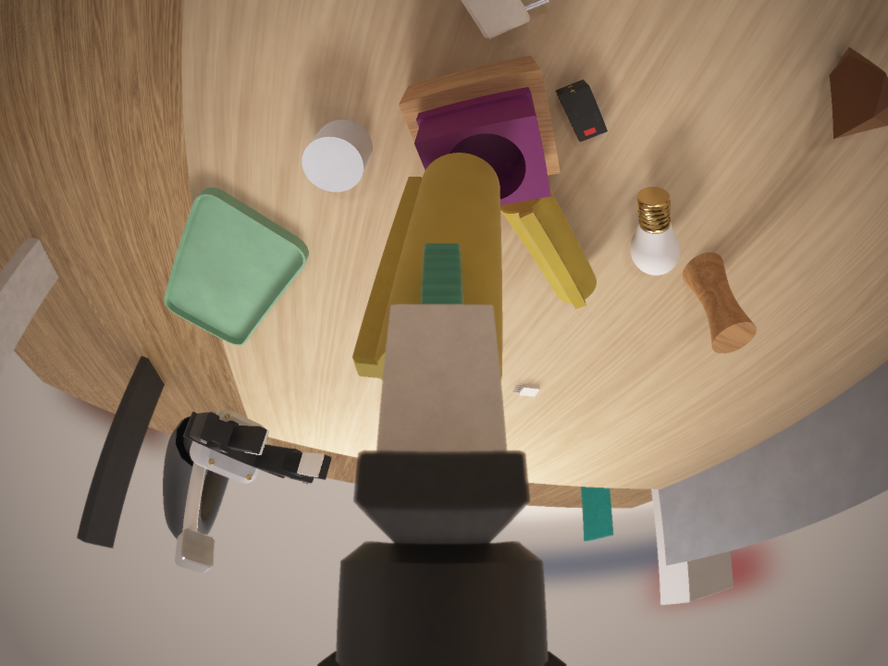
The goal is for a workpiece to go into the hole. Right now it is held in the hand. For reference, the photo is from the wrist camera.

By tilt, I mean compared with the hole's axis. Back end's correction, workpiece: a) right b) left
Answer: a
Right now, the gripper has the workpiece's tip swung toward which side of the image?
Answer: Right
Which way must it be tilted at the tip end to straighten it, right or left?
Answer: left
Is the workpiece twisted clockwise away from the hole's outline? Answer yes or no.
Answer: Yes
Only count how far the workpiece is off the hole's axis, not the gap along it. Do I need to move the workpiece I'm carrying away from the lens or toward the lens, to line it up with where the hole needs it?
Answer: I need to move it toward the lens.
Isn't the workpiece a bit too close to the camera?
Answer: No
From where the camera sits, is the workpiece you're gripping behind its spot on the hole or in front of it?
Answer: Behind
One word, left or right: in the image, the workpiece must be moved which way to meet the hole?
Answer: right
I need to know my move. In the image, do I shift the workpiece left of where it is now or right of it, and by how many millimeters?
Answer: Right of it, 12.6 mm
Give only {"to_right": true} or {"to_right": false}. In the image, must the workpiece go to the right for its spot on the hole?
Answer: {"to_right": true}
